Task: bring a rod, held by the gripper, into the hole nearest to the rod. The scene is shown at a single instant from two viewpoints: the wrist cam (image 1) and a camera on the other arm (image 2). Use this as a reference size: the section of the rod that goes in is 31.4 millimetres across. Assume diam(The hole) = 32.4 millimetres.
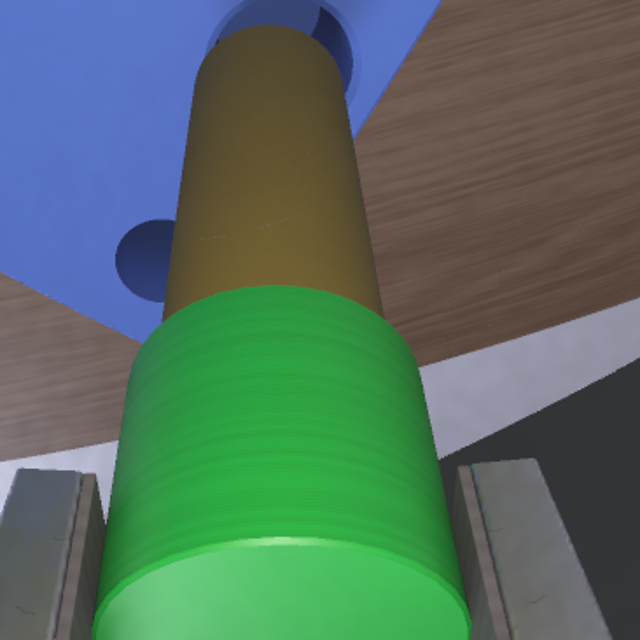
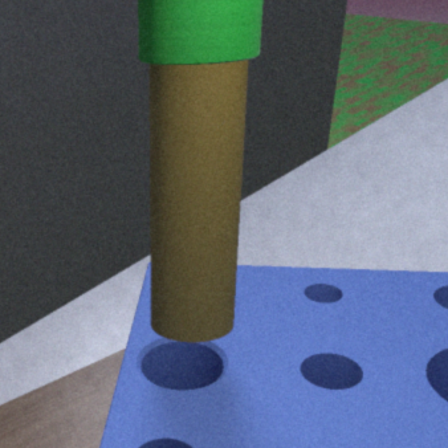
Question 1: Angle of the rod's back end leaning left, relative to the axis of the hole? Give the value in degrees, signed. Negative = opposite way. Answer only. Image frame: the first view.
6
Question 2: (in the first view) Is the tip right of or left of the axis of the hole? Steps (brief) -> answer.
Tip at [268, 94], hole at [283, 68]
Gap along the axis ≈ 15.8 mm
Pushed straight in, it lands at [263, 72]
Its miss has a component of 20.4 px left
Scale that way ≈ 4.44 px/mm
Offset = 20.4 / 4.44 = 4.6 mm
Answer: Left
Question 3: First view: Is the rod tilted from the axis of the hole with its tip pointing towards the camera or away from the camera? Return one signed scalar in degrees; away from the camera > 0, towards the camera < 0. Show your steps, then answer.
If it were straight, the rod would be seen about 18° from end-on
It's seen about 25° from end-on
Its back end leans 25 - 18 = 7° away from the camera, so its tip points towards the camera
Answer: -7
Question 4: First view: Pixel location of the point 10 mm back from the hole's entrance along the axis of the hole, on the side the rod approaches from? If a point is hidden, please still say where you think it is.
[287, 80]
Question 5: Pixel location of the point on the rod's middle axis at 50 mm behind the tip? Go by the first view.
[270, 221]
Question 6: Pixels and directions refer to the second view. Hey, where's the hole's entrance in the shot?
[181, 361]
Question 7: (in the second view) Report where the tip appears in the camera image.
[191, 323]
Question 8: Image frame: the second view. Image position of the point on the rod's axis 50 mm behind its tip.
[195, 194]
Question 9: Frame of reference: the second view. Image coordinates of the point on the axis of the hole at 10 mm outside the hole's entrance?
[182, 340]
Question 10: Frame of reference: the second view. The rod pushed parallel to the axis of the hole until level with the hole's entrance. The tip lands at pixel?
[191, 357]
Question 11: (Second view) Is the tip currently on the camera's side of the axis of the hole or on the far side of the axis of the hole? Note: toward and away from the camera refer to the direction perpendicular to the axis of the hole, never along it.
Far side
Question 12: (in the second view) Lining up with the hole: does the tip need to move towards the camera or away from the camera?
Towards
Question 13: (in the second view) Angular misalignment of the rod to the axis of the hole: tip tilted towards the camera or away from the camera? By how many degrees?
Towards, 9°
